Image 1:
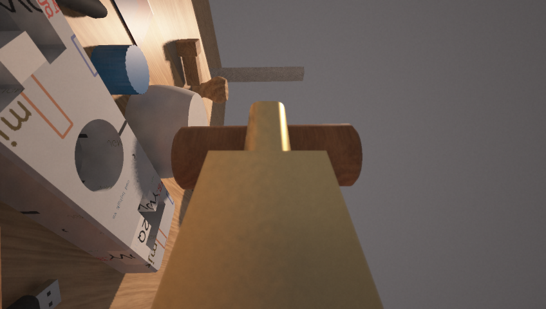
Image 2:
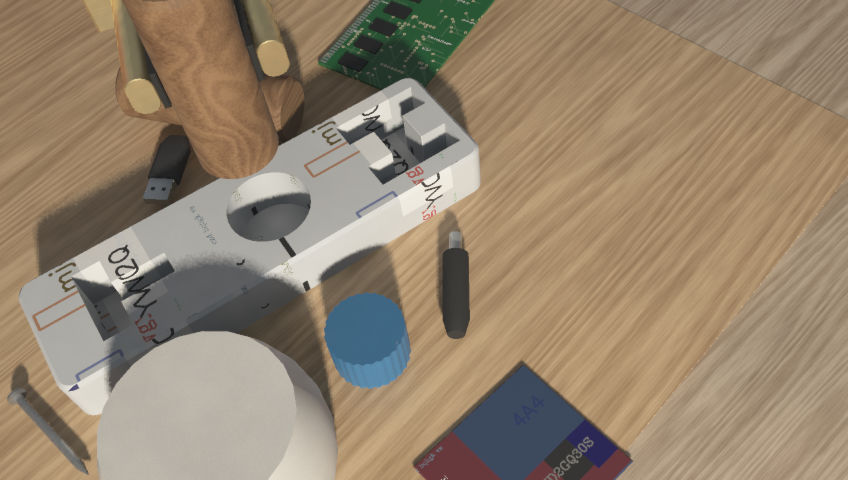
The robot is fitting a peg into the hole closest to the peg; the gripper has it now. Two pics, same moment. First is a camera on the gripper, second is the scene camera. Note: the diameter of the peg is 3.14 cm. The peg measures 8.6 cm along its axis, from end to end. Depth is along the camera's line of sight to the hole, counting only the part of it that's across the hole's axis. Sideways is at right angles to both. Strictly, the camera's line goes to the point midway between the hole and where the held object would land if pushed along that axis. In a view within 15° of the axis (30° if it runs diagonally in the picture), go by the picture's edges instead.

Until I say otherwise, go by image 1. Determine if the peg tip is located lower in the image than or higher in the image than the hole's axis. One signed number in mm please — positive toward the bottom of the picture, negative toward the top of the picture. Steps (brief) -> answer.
Leading end at x=181, y=157, hole at x=102, y=155
Gap along the axis ≈ 38.2 mm
Pushed straight in, it lands at x=104, y=159
Its miss has a component of 3.6 px toward the bottom of the picture
Scale that way ≈ 2.02 px/mm
Offset = 3.6 / 2.02 = 1.8 mm
So: +1.8
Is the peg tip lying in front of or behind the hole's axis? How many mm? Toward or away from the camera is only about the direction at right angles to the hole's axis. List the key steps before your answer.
Image 1: leading end at x=181, y=157, hole at x=102, y=155
Image 2: leading end at x=239, y=150, hole at x=268, y=206
Let g be the gap along the axis, d the offset away from image 1's camera, and s the offset downward in image 1
s ≈ 1.8 mm
In image 1 it looks 32.7 mm out along the axis: 0.84 g + 0.55 d = 32.7
In image 2 it looks 24.1 mm out along the axis: 0.63 g - 0.6 d + 0.5 s = 24.1
Solving: g = 38.1 mm, d = 1.3 mm
So: behind, 1.3 mm
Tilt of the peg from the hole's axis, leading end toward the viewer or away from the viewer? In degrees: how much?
0°
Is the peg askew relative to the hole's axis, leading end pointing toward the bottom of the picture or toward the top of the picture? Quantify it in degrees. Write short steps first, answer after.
Leading end at x=181, y=157
50 mm back along its center line: x=281, y=156
If it were straight, that would be at x=281, y=156
The difference has a component of 0.0 px toward the bottom of the picture
At about 1.99 px/mm, that's 0.0 / 1.99 = 0.0 mm
Its tail end leans asin(0.0 / 50) = 0° that way
So: 0°
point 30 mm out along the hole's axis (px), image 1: x=163, y=154
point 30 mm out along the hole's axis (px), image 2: x=250, y=161
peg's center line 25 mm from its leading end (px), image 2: x=221, y=106
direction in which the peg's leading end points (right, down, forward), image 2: [0.09, 0.55, 0.83]
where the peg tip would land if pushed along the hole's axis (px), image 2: x=263, y=207
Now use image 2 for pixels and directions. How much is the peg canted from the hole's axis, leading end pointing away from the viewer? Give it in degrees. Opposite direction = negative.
0
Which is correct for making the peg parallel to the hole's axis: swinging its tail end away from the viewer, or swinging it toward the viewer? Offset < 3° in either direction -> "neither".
neither
